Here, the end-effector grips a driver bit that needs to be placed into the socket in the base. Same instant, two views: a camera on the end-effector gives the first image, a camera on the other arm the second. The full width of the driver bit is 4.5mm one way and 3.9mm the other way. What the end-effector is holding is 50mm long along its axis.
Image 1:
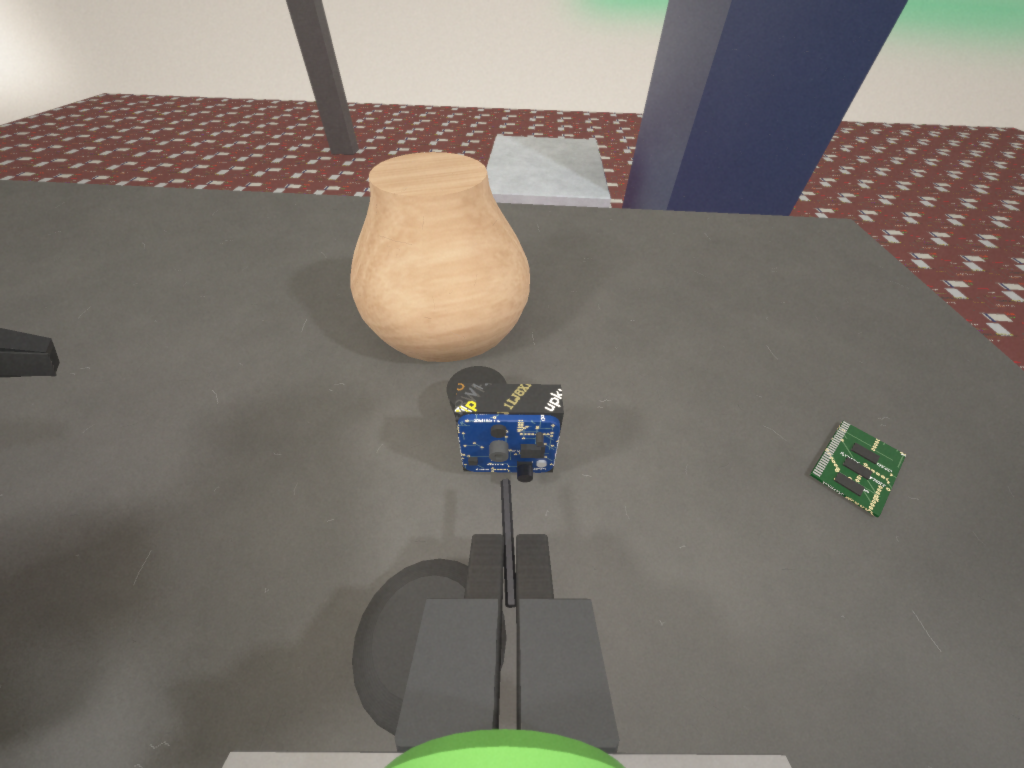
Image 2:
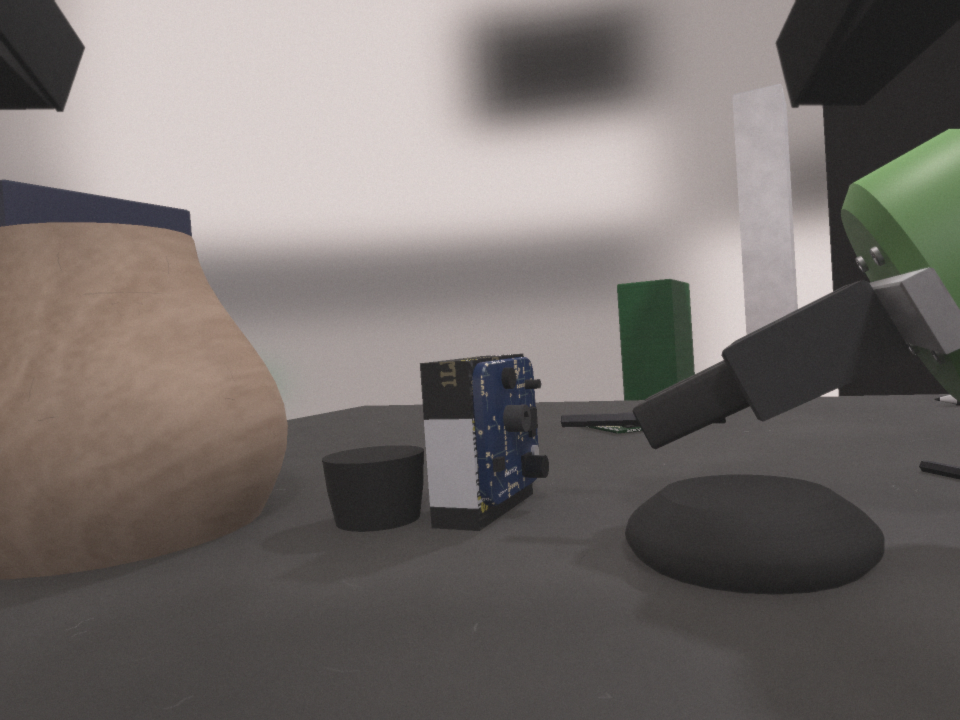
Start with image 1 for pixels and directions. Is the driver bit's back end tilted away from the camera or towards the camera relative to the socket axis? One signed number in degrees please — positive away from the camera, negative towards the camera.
0

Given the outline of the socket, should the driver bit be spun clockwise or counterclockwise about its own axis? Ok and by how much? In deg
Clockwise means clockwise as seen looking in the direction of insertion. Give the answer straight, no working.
1° clockwise

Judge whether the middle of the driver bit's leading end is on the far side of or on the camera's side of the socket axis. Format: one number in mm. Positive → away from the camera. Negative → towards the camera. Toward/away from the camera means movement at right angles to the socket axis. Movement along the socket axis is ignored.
1.5

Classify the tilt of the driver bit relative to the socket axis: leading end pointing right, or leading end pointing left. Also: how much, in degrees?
3° left
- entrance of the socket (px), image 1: (498, 457)
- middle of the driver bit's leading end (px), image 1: (505, 480)
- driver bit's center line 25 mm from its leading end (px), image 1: (508, 536)
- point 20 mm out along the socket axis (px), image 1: (497, 497)
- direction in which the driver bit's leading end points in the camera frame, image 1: [-0.05, -0.74, 0.67]
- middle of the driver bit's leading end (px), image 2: (562, 420)
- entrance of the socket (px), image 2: (526, 418)
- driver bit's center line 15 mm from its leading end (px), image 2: (608, 419)
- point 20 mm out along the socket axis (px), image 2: (585, 417)
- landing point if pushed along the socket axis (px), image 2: (530, 421)
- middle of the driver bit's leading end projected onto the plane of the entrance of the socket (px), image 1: (505, 458)
